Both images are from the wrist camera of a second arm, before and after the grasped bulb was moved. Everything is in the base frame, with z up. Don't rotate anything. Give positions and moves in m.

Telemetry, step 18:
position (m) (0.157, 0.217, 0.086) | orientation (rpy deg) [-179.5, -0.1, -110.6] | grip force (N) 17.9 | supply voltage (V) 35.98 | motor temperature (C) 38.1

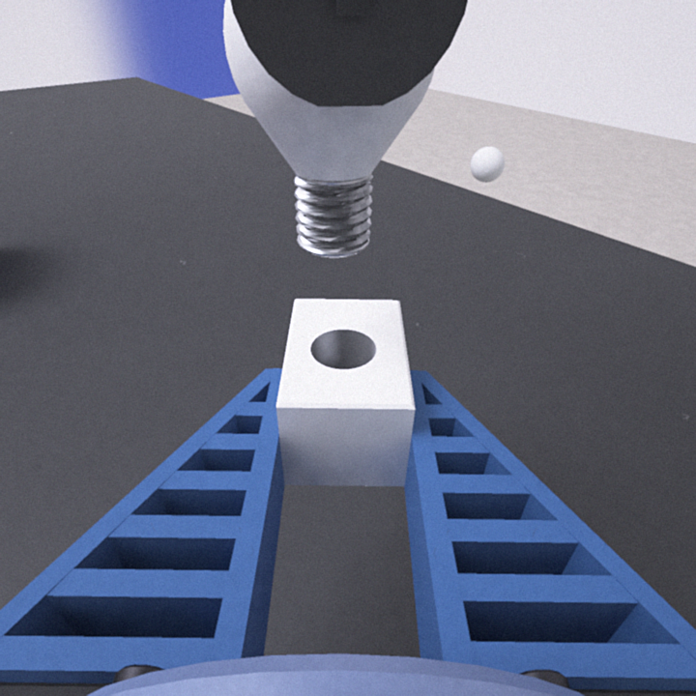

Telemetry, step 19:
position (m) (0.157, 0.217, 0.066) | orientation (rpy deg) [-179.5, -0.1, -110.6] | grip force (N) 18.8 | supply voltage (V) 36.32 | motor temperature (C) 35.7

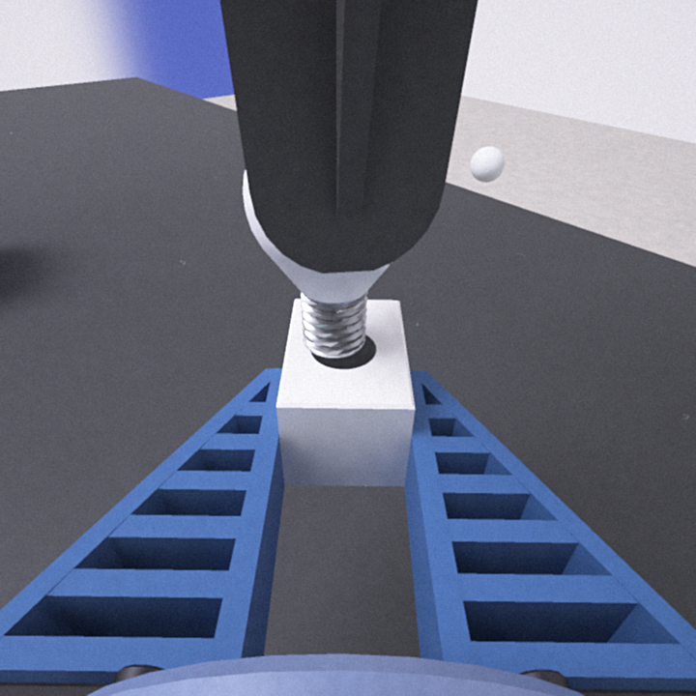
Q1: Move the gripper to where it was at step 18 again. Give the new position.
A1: (0.157, 0.217, 0.086)
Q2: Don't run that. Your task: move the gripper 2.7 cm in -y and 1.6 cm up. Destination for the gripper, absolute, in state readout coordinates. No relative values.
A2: (0.157, 0.190, 0.082)
